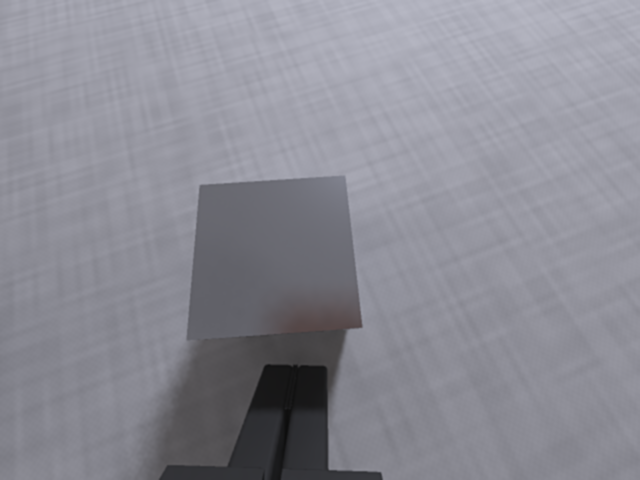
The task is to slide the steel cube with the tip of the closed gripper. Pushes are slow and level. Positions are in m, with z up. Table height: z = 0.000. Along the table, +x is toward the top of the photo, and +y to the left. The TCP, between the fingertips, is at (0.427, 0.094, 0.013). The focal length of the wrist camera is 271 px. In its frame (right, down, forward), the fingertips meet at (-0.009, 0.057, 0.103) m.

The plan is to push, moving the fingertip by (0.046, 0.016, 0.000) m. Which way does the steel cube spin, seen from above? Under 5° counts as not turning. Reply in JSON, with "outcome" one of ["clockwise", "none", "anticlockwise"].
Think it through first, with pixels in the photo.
The push goes from (295, 389) to (260, 270).
In the photo, it goes mostly up.
The center of mass is at (284, 267). Projected to the push's height, it's at (288, 273).
The push's line passes left of the center of mass.
Pushing up, left of the center of mass, turns it clockwise.
Answer: {"outcome": "clockwise"}
